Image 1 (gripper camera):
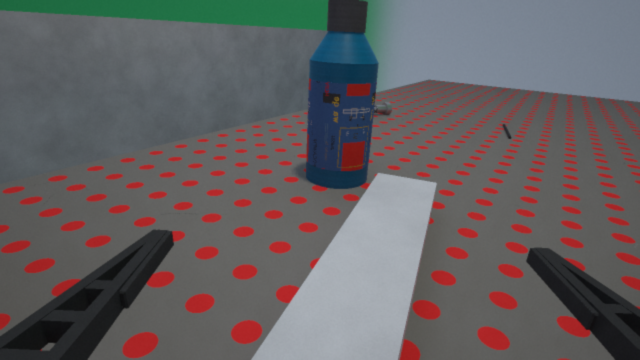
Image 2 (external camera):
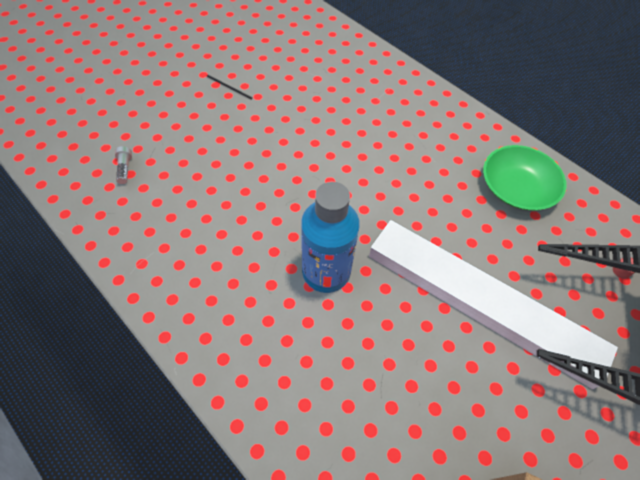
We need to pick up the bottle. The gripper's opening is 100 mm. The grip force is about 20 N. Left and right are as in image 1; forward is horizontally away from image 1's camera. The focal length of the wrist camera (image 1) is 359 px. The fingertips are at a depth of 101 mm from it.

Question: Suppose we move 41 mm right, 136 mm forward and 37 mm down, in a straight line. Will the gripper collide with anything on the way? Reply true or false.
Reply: true
